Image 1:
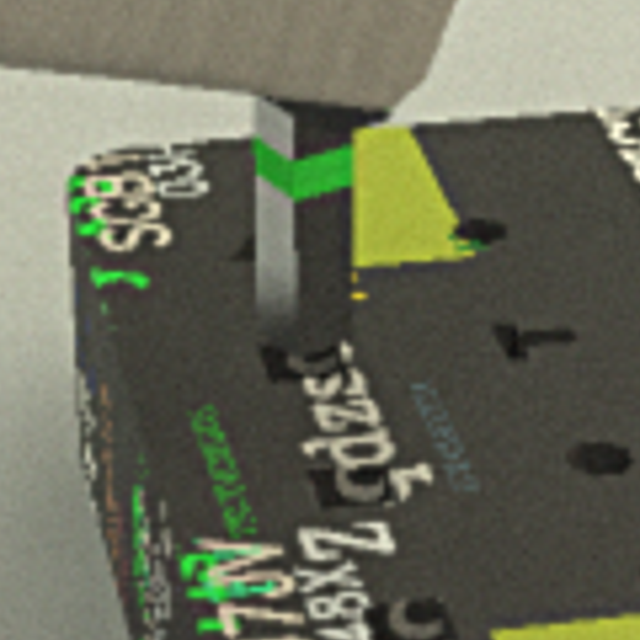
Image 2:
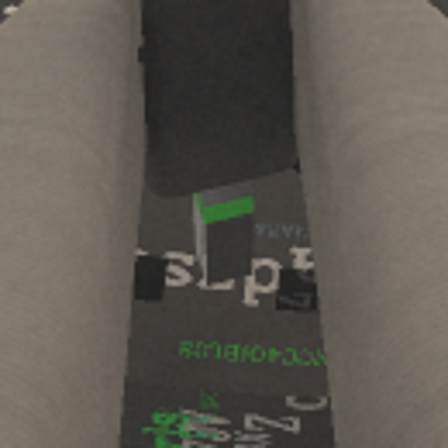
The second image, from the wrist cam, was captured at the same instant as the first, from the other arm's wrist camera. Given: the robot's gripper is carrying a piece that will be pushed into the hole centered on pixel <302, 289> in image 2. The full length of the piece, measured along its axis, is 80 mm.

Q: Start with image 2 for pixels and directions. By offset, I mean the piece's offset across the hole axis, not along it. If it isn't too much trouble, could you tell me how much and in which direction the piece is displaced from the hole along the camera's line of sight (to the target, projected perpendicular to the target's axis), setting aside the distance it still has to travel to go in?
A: 0.8 mm toward the camera

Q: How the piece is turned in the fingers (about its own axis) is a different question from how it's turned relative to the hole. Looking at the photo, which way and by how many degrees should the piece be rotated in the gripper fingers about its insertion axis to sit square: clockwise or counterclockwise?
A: clockwise, 14.6°

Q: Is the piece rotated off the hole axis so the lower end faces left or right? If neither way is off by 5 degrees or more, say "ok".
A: ok

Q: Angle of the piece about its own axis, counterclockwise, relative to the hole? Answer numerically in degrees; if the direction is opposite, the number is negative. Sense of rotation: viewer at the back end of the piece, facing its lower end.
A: 21.8

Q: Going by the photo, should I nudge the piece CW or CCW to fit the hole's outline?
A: Nudge it 21.8° CW.

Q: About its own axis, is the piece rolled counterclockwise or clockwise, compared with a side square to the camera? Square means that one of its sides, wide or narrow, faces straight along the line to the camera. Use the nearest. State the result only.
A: Counterclockwise

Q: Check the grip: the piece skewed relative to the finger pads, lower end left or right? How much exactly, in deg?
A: 0.1 degrees right

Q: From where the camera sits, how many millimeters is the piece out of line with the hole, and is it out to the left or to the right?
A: 6.4 mm, to the left
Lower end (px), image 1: (306, 337)
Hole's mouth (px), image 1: (353, 483)
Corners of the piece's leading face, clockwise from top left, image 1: (257, 332), (316, 314), (354, 342), (295, 360)
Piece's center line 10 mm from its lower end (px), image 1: (305, 163)
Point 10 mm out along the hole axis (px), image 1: (354, 313)
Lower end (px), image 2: (223, 263)
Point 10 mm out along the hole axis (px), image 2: (306, 223)
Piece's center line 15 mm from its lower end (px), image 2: (220, 152)
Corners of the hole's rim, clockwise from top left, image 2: (279, 267), (329, 269), (325, 311), (275, 308)
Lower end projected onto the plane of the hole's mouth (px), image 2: (224, 297)
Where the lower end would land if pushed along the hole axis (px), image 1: (306, 426)

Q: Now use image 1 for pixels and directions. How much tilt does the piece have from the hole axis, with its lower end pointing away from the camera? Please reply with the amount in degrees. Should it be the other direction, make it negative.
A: 0.0
